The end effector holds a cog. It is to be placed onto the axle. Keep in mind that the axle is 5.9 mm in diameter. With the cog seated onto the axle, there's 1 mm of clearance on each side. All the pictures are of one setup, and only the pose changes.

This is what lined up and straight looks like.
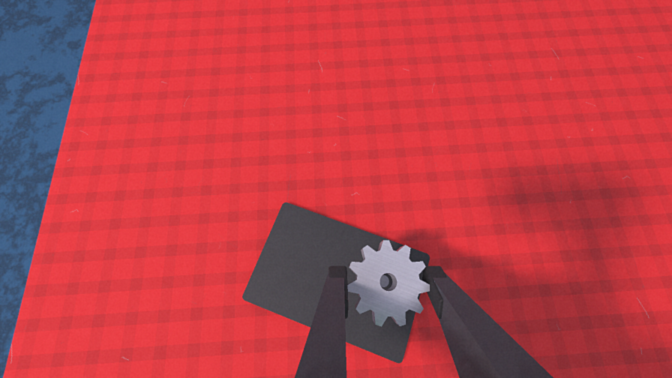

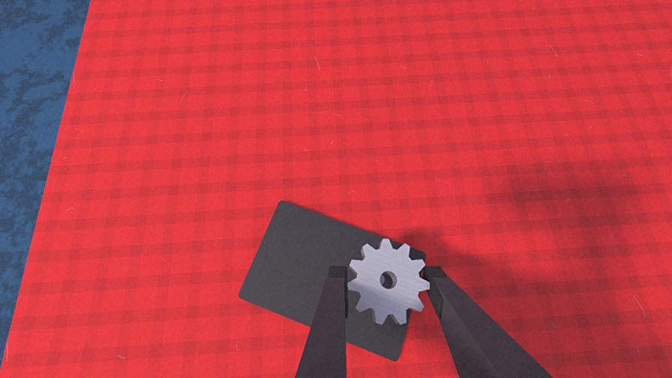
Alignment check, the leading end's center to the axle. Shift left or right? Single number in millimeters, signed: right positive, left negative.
-2.4
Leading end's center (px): (384, 281)
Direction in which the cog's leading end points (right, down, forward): [0.00, 0.38, 0.93]

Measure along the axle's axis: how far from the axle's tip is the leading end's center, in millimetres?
Hard to tell when looking along the axis: roughly 0 to 12 mm. A look from the side would settle it.

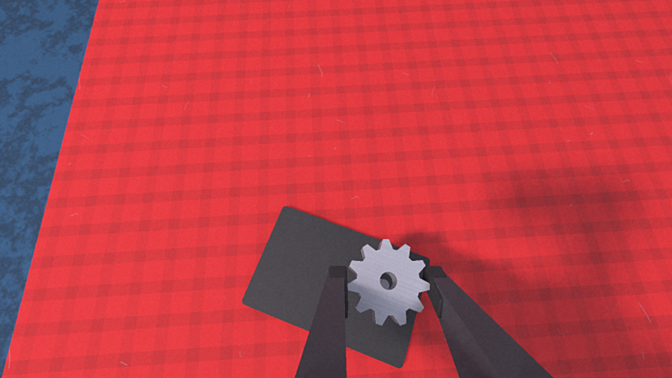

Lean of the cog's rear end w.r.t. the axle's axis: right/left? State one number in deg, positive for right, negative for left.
0

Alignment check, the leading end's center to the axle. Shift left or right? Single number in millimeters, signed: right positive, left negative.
0.0
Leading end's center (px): (384, 281)
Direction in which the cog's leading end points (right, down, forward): [-0.01, 0.35, 0.94]

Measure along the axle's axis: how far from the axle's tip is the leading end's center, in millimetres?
Hard to tell when looking along the axis: roughly 0 to 13 mm. A look from the side would settle it.

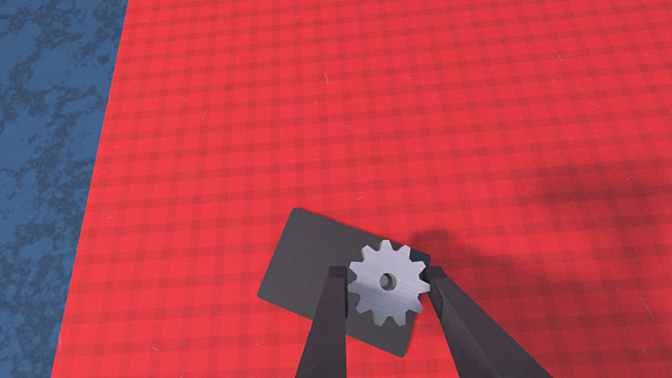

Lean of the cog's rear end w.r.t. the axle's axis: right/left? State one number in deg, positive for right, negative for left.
3

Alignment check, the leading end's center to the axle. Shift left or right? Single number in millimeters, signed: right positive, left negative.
0.2
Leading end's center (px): (384, 281)
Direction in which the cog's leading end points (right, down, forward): [0.01, 0.31, 0.95]

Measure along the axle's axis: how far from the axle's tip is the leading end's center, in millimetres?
Hard to tell when looking along the axis: roughly 7 to 26 mm. A look from the side would settle it.
